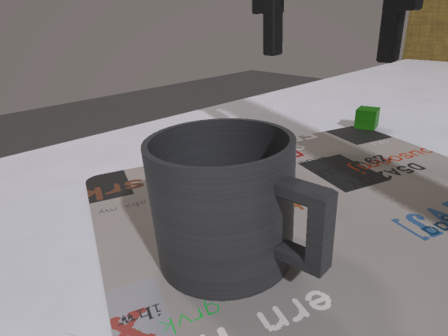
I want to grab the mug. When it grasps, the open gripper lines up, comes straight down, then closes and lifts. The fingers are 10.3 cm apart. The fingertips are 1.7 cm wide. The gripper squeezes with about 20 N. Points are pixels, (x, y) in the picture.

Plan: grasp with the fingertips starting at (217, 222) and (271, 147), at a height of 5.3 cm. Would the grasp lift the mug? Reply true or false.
true
